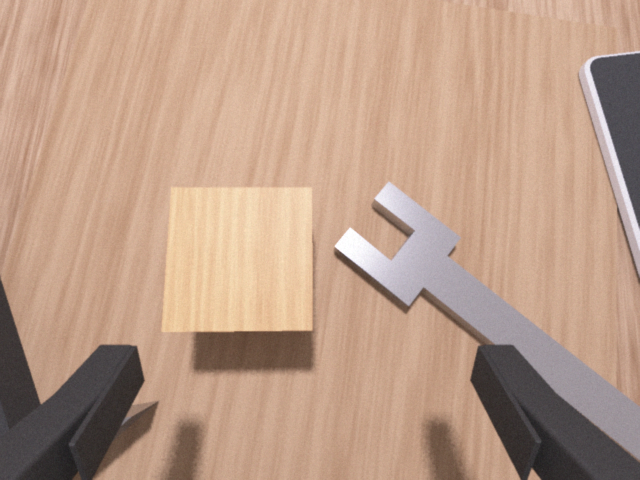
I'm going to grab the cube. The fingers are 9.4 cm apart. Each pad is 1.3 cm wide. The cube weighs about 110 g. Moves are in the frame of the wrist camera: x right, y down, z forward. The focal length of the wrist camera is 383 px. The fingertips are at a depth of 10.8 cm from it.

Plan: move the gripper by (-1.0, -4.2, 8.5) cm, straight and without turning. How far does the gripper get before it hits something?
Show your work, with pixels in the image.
Path of the gripper's tip: (309, 362) to (294, 225)
Height above the table: 9.5 cm to 1.9 cm
After 4.3 cm, a finger hits the cube at (164, 294).
Answer: About 4.3 cm
